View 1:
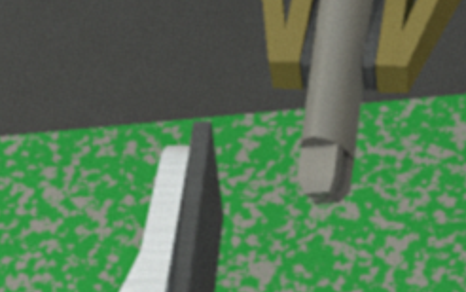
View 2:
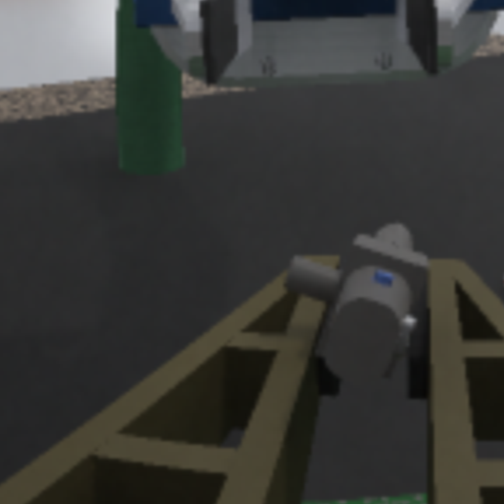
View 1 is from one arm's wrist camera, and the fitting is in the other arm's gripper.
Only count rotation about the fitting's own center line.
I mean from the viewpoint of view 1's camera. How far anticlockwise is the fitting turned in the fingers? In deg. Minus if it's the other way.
17
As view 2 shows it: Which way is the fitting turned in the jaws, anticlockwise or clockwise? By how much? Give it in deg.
Clockwise, 17°
